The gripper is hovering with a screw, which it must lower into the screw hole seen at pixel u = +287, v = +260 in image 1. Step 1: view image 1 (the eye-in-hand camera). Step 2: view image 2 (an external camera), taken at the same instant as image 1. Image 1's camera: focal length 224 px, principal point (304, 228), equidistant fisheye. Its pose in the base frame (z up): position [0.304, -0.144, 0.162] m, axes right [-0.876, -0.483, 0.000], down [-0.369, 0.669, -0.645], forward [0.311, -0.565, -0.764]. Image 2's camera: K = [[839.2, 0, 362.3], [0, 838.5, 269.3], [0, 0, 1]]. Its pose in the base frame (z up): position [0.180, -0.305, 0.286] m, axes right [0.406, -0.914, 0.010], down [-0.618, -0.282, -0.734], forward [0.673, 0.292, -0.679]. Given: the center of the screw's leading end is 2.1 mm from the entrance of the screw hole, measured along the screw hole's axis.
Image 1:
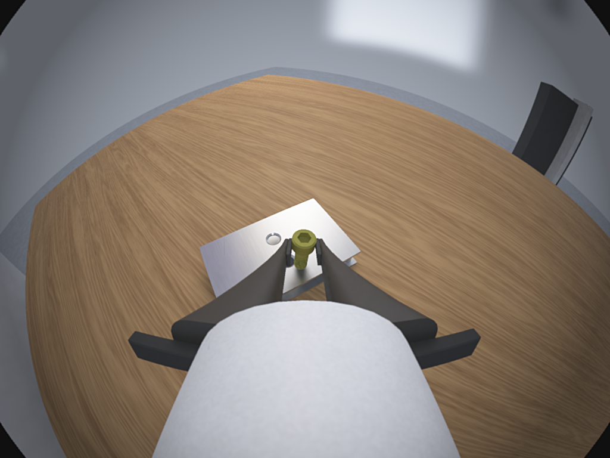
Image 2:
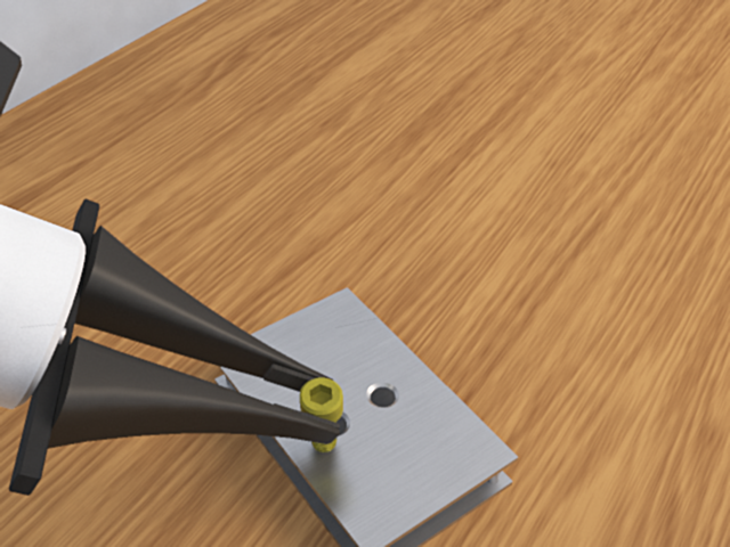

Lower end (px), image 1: (300, 263)
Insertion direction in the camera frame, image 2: [-0.01, 0.73, 0.68]
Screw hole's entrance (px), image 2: (333, 423)

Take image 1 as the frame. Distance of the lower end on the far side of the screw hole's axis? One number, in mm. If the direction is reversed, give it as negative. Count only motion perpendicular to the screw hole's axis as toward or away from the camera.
-5.1

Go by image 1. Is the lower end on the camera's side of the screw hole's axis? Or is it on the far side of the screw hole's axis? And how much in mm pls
Camera's side, 5.1 mm
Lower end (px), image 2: (324, 441)
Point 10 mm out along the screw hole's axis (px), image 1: (286, 253)

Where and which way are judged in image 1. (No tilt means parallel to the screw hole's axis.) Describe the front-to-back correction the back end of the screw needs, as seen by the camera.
Leaning away from the camera
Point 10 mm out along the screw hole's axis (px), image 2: (333, 407)

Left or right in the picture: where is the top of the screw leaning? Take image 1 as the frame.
Right

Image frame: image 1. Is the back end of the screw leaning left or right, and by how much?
Right, 5°
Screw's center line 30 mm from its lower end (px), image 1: (304, 239)
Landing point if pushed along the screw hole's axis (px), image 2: (324, 444)
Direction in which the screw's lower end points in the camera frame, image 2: [0.00, 0.67, 0.75]
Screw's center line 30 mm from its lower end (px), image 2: (321, 397)
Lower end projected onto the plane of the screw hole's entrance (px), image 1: (300, 265)

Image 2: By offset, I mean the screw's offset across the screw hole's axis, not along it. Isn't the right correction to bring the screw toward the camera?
No

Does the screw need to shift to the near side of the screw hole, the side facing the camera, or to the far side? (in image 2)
far

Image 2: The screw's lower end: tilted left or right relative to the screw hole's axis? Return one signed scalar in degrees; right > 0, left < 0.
1
